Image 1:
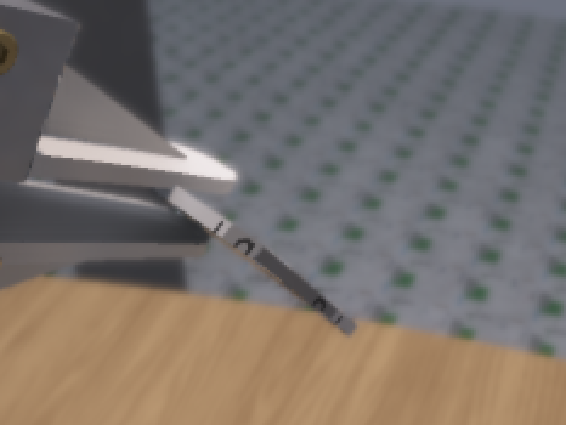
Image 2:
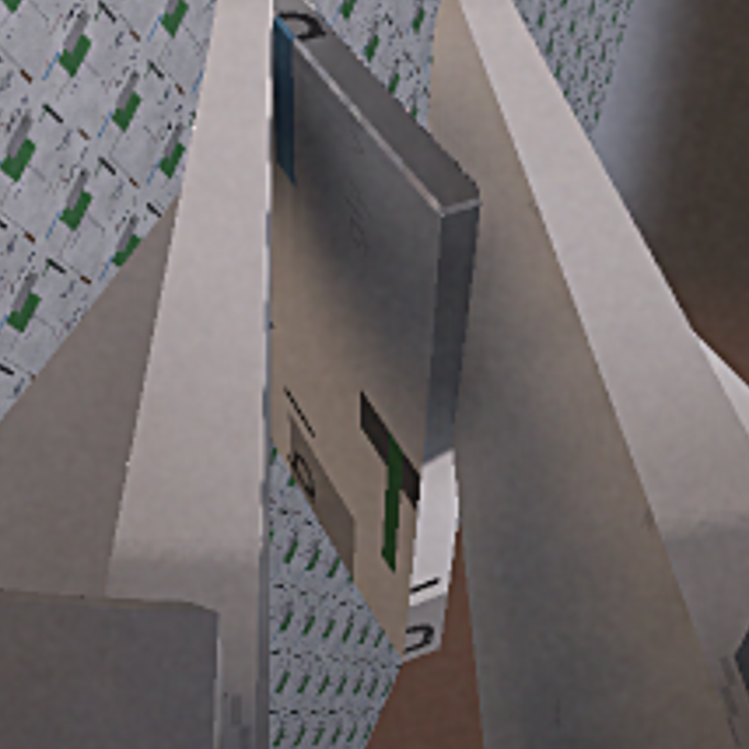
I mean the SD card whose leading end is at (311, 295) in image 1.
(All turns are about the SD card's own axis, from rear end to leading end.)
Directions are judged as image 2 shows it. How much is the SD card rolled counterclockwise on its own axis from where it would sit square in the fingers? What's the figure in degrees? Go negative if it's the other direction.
22
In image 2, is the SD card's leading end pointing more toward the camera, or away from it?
Away
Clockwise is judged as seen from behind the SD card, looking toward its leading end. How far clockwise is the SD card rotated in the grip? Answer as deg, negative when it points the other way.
-22
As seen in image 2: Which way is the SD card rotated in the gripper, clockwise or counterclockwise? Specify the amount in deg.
Counterclockwise, 22°
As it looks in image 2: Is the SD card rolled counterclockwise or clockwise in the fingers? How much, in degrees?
Counterclockwise, 22°
